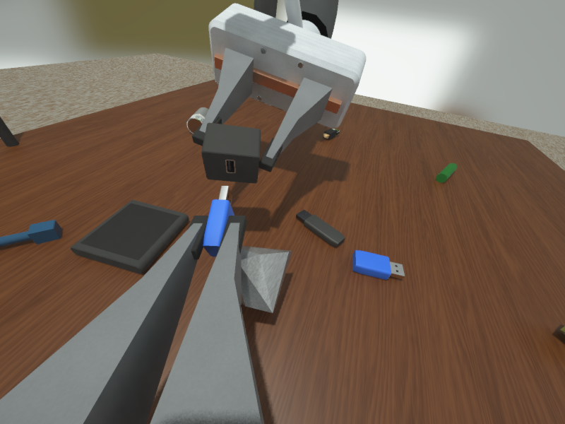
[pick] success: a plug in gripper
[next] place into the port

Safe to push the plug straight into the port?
Not yet. Swing the plug's rear end 3° right, pivoting on its tip. Turn it 9° clockwise, as seen from its rear end. Move the plug 2.5 mm farther from the camera. Then guide it straight in.
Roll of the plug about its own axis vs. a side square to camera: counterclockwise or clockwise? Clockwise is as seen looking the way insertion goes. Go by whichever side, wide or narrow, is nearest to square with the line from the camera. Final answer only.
counterclockwise
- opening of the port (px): (230, 166)
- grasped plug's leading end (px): (227, 191)
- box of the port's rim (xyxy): [226, 160, 234, 172]
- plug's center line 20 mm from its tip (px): (221, 219)
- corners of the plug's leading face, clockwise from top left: (221, 185), (228, 185), (232, 196), (225, 196)
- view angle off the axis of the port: 51°
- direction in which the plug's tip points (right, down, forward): [0.03, -0.87, 0.50]
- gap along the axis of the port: 22.1 mm
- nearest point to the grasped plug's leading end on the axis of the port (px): (227, 193)
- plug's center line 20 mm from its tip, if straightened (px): (223, 219)
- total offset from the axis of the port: 2.5 mm
